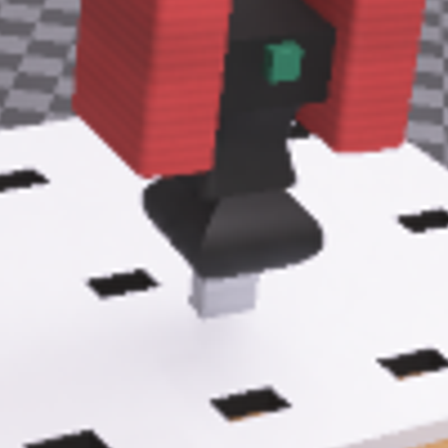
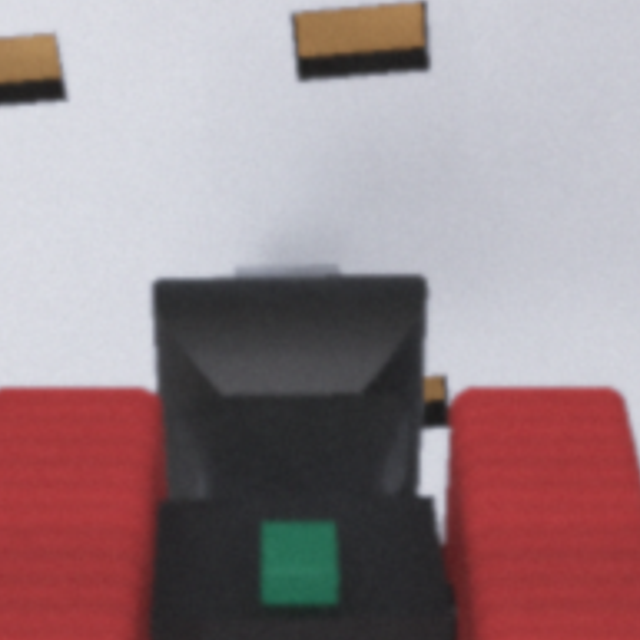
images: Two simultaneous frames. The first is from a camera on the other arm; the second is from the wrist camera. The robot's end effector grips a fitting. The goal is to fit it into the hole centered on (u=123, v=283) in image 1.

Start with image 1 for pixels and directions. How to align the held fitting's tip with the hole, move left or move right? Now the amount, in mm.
Left, 12.7 mm
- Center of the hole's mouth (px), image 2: (389, 406)
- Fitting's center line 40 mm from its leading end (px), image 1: (255, 15)

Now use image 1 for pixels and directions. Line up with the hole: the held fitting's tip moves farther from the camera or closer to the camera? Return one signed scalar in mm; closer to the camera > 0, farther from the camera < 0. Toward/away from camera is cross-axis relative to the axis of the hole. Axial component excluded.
-7.2

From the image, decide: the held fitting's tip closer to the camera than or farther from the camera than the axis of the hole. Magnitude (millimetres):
Closer, 7.2 mm
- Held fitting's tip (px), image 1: (221, 308)
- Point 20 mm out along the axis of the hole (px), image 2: (405, 591)
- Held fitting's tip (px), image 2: (286, 286)
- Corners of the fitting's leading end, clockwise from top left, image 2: (233, 264), (340, 263), (339, 307), (234, 308)
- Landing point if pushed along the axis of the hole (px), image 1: (220, 322)
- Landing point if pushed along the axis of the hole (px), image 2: (286, 269)
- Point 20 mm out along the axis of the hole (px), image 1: (136, 142)
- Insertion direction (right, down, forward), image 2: [-0.01, -0.56, 0.83]

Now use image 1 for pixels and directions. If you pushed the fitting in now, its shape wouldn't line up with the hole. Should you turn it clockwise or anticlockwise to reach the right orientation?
Turn it anticlockwise.

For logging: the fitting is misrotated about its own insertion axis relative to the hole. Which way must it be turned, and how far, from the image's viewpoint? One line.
counterclockwise 5 degrees
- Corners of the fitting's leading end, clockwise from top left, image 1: (188, 305), (241, 295), (255, 310), (201, 320)
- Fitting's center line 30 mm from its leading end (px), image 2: (296, 573)

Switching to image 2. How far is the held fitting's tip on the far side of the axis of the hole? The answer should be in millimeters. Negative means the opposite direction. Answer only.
-12.8
